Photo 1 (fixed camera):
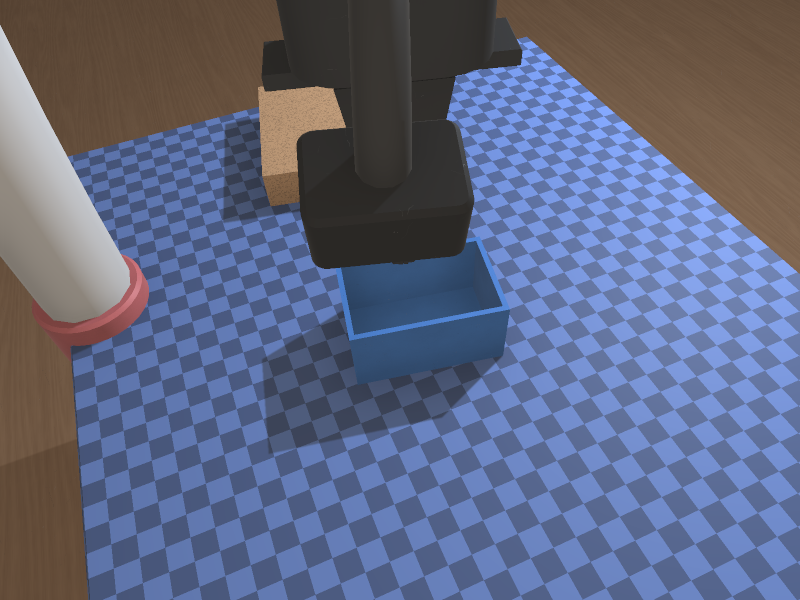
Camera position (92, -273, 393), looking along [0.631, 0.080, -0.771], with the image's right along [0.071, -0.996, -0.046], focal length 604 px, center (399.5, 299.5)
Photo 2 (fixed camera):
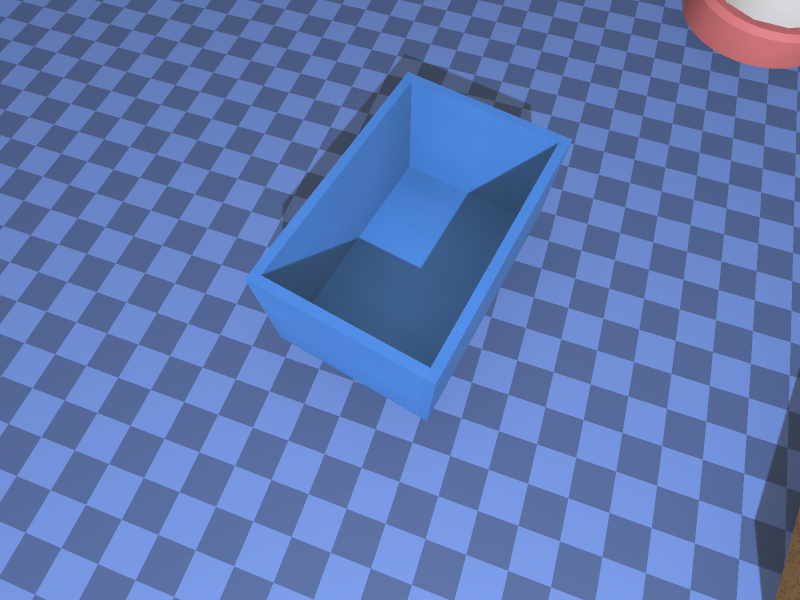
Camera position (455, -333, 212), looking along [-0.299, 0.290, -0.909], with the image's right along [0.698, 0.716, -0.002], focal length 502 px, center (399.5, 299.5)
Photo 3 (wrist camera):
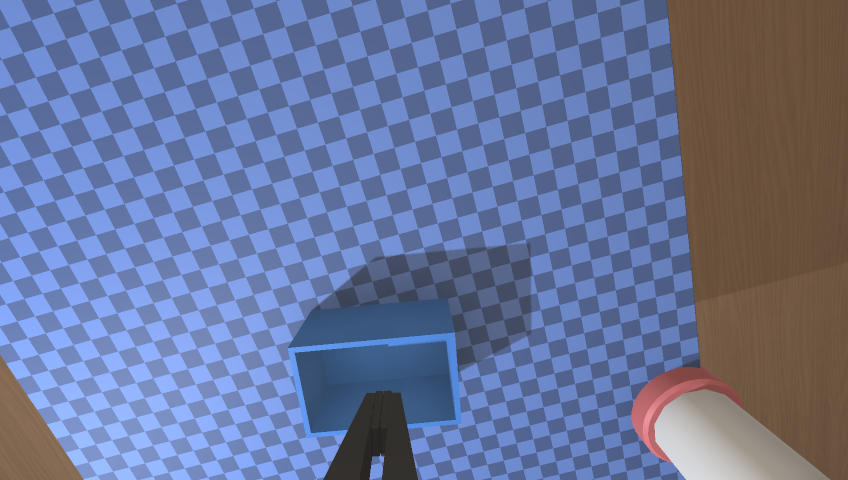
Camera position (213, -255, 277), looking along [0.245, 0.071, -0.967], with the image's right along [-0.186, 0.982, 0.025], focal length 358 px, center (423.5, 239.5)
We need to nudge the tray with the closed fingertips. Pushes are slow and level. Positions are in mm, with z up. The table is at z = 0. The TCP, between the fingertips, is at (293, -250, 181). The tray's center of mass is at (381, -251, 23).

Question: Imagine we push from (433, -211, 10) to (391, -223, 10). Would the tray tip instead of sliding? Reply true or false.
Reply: false
